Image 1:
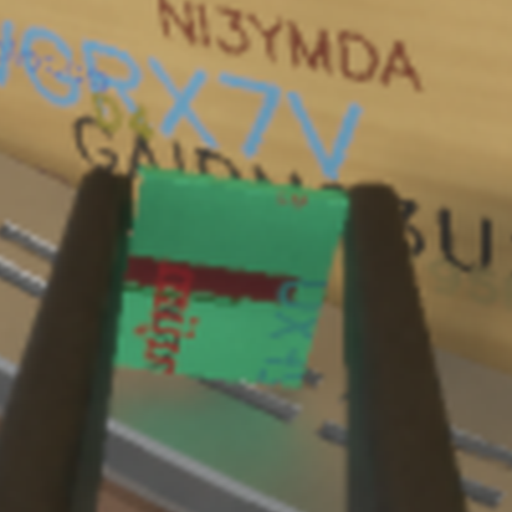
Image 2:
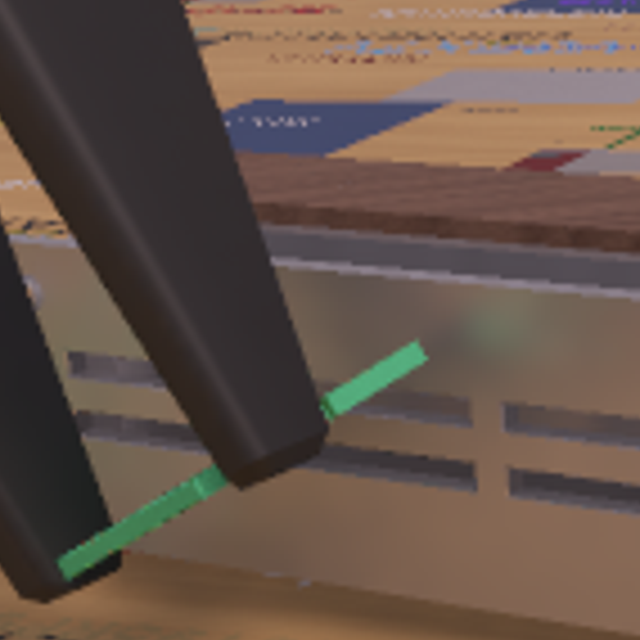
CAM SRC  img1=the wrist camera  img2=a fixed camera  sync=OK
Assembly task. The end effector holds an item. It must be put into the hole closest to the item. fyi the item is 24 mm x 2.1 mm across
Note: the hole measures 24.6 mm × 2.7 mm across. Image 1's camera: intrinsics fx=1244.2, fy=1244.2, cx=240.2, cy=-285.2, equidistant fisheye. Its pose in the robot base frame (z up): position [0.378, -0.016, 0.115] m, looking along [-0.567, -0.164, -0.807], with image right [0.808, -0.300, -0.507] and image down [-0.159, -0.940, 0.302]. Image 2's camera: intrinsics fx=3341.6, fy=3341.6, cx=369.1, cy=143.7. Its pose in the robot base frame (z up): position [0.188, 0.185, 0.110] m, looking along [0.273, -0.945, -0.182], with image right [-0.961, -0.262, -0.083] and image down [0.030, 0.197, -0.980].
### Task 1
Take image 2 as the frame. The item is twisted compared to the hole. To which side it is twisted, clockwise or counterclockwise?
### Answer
Counterclockwise
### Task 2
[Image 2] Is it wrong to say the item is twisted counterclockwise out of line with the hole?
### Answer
No
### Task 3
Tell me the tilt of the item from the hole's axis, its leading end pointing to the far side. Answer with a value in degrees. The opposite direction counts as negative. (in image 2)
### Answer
-6
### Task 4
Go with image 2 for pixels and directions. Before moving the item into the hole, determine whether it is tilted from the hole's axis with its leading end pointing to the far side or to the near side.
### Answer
near side
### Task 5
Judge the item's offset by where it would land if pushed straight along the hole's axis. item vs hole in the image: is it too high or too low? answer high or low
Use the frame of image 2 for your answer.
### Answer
high
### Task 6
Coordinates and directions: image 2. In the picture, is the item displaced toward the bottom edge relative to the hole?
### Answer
No
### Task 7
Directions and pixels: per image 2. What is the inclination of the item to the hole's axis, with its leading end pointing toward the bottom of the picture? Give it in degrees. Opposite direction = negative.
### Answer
-7
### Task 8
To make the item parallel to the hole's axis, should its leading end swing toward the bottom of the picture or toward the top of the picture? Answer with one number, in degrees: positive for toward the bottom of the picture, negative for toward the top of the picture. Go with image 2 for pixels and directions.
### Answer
7
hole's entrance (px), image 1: (211, 377)
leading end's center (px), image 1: (206, 373)
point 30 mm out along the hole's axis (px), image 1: (217, 221)
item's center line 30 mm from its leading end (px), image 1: (242, 197)
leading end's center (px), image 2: (350, 392)
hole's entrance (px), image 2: (369, 401)
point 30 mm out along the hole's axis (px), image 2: (168, 483)
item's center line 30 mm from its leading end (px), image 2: (142, 521)
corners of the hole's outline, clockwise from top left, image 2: (272, 376), (468, 399), (470, 426), (274, 402)
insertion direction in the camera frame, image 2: [0.61, -0.19, 0.77]
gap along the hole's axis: 2.7 mm
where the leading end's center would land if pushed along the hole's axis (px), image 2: (367, 385)
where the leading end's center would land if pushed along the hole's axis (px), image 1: (205, 385)
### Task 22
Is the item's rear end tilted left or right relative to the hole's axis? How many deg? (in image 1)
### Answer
right, 7 deg
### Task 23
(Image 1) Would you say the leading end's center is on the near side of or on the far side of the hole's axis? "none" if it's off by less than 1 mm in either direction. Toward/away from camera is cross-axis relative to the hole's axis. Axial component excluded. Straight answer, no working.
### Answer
near side
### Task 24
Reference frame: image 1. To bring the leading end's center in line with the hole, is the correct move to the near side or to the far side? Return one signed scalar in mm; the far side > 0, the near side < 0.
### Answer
1.4
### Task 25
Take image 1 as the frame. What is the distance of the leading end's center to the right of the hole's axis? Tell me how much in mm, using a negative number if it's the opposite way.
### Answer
-0.7
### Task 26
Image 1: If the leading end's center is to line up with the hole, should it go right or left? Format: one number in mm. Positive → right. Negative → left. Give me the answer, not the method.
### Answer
0.7
